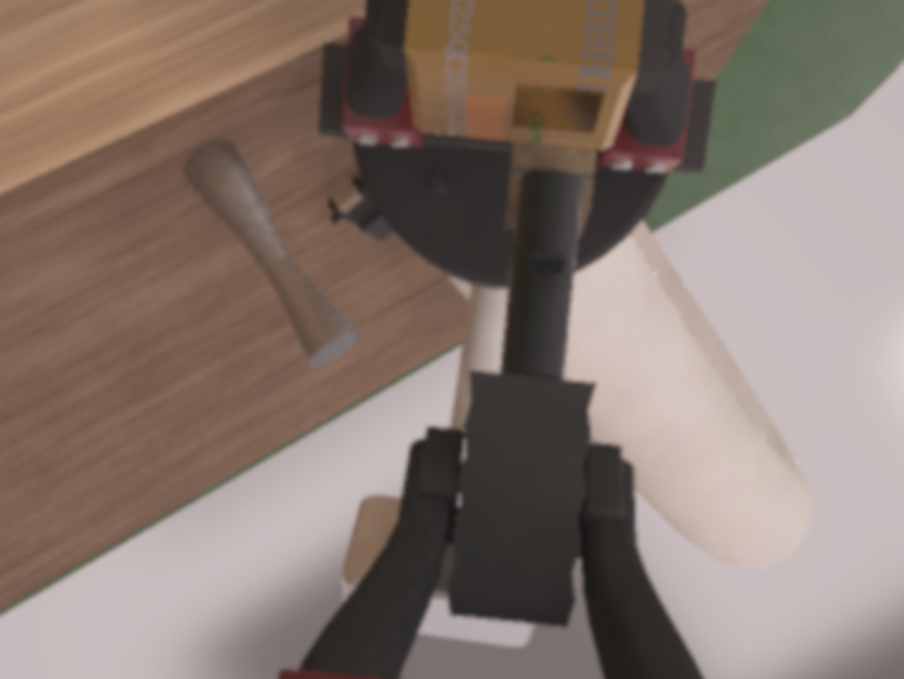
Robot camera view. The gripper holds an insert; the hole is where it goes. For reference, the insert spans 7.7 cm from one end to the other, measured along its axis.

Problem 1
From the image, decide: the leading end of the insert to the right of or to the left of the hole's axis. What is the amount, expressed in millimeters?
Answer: 0.0 mm
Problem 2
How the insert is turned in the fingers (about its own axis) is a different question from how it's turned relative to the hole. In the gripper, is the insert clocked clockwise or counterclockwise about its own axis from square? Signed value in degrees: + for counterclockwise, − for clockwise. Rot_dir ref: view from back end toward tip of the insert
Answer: 0.0
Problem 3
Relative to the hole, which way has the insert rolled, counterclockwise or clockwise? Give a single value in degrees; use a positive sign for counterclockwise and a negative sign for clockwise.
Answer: 0.0
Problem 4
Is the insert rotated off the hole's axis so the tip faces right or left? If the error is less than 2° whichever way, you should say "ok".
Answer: ok
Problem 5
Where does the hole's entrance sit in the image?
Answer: (556, 110)
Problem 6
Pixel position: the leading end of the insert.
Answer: (551, 161)
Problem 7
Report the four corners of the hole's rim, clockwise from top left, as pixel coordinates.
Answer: (515, 83), (606, 92), (593, 134), (511, 126)
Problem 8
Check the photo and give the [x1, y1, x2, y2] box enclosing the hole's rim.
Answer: [511, 83, 606, 134]
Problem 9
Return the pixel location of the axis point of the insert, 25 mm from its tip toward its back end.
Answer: (536, 308)
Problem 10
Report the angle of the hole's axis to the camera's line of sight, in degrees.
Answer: 63.1°
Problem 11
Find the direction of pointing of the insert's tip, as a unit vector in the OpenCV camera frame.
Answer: [0.10, -0.99, 0.03]
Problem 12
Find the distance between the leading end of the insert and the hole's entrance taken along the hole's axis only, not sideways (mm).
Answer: 8.8 mm
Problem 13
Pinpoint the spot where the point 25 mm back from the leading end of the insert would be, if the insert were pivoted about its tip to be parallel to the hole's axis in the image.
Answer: (536, 308)
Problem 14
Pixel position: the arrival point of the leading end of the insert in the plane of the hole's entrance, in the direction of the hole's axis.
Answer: (556, 110)
